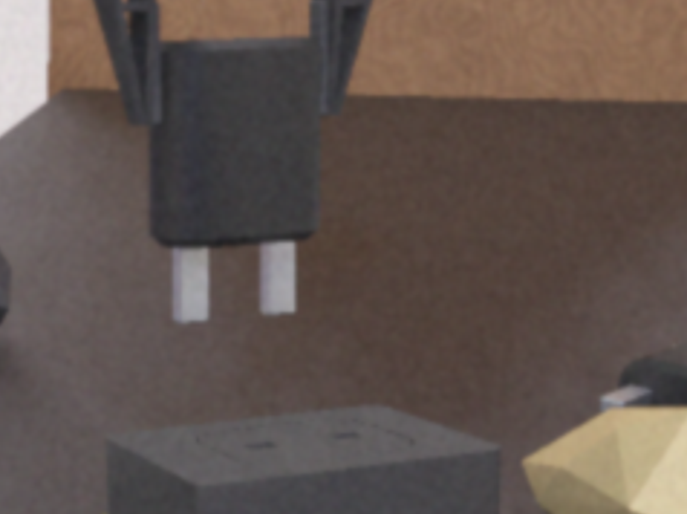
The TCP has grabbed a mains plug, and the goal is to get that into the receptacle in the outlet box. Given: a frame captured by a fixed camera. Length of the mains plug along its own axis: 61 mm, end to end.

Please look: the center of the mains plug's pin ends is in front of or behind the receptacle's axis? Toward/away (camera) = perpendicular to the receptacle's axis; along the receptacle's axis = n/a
in front

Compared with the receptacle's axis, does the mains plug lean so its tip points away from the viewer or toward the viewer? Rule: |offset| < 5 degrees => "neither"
neither

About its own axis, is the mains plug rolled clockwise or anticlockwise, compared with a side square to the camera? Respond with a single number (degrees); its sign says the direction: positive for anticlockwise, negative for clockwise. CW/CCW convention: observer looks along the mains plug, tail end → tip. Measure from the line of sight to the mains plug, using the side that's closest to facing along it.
29.7
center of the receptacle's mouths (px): [304, 440]
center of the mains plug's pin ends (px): [234, 317]
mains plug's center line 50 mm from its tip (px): [234, 88]
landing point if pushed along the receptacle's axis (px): [235, 454]
